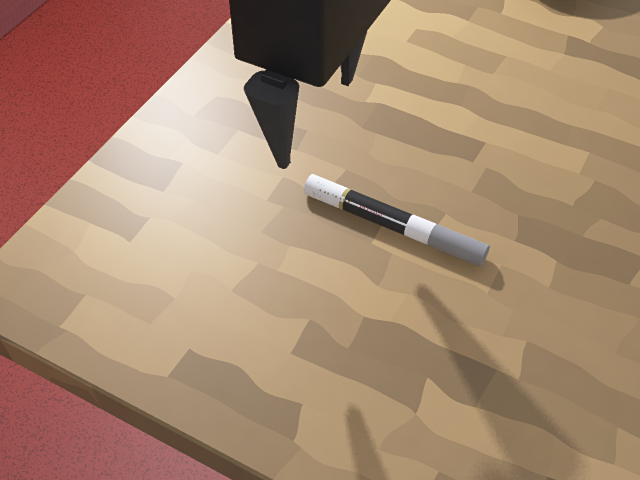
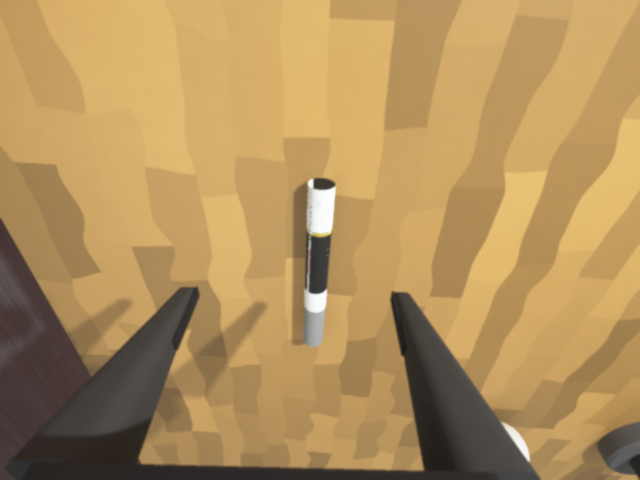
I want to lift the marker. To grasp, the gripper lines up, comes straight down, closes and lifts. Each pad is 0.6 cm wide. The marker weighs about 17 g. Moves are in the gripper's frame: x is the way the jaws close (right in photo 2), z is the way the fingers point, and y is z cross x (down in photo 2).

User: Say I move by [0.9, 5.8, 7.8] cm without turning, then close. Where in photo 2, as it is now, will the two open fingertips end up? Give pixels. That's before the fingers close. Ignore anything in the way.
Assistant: [258, 272] and [375, 275]

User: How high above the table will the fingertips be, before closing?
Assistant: 0.7 cm

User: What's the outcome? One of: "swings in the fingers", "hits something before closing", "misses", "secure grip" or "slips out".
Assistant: secure grip
